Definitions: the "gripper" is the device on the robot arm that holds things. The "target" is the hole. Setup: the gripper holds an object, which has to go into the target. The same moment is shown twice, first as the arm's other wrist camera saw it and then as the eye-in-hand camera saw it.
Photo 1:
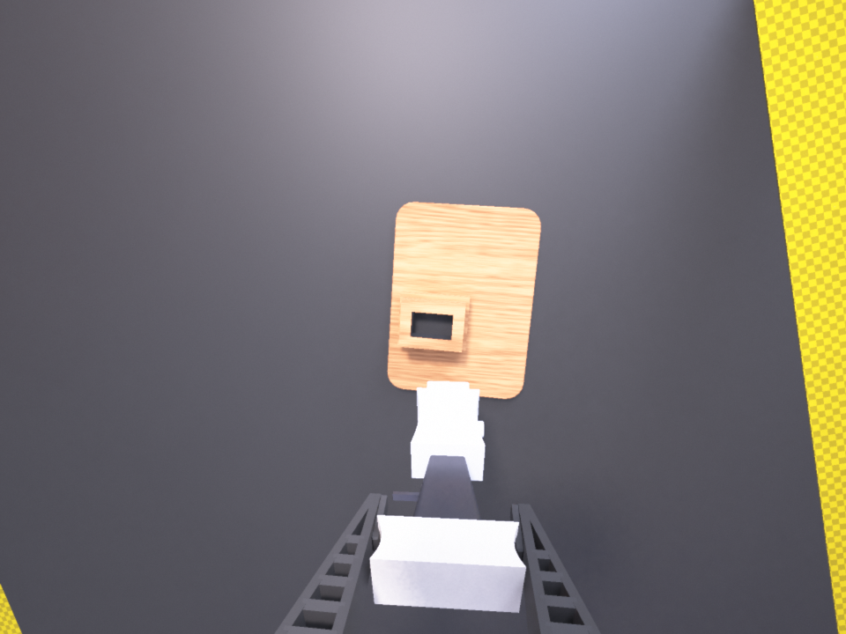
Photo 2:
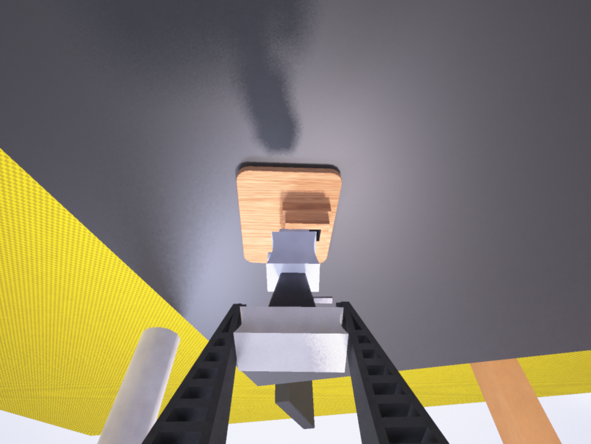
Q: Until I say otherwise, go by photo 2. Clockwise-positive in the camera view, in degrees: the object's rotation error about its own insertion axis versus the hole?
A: -3°
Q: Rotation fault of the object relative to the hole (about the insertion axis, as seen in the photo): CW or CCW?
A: CCW
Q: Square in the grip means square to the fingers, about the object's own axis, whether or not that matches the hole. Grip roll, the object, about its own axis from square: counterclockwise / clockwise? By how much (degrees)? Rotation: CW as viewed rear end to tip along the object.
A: 0°
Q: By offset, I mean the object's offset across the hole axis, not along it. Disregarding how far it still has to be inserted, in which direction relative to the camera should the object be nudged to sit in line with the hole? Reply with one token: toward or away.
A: away
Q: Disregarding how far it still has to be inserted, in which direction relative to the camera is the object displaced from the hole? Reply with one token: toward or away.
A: toward
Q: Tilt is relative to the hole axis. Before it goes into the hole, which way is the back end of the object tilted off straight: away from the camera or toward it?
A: The back end is tilted 18° toward the camera.
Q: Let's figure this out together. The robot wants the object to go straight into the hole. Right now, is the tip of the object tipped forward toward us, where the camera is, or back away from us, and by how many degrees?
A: Back away from us, 18 degrees.
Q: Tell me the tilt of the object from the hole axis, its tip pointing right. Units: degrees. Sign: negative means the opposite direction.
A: +1
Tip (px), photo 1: (447, 390)
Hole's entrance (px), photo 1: (431, 326)
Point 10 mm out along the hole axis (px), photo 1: (430, 330)
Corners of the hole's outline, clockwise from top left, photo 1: (411, 311), (453, 315), (451, 340), (410, 336)
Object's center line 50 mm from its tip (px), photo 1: (447, 483)
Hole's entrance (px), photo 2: (306, 235)
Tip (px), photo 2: (294, 235)
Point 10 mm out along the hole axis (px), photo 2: (306, 246)
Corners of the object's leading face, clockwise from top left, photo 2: (280, 228), (308, 228), (307, 242), (280, 242)
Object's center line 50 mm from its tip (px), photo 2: (292, 291)
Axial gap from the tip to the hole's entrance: 22.4 mm
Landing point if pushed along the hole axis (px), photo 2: (293, 210)
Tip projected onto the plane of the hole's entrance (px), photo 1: (449, 375)
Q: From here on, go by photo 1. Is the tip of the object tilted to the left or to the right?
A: The tip is tilted to the left.
